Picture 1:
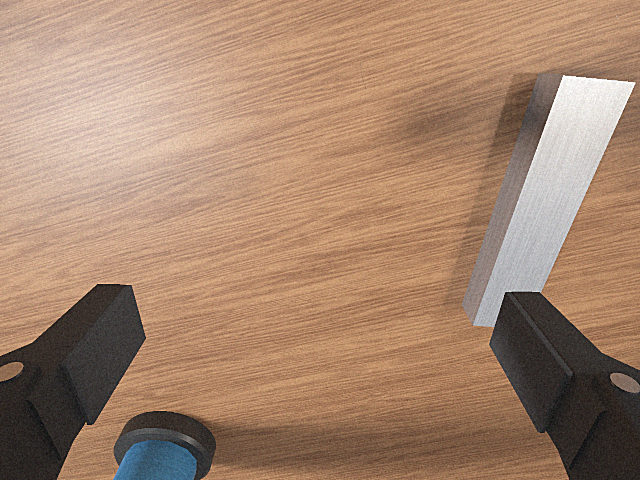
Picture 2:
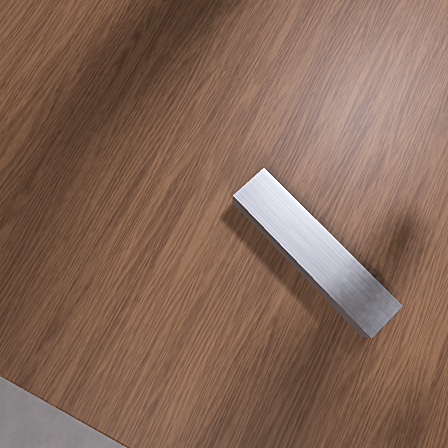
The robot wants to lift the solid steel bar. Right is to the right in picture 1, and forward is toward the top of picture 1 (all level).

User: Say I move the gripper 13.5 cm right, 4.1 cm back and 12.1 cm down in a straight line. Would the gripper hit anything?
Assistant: No
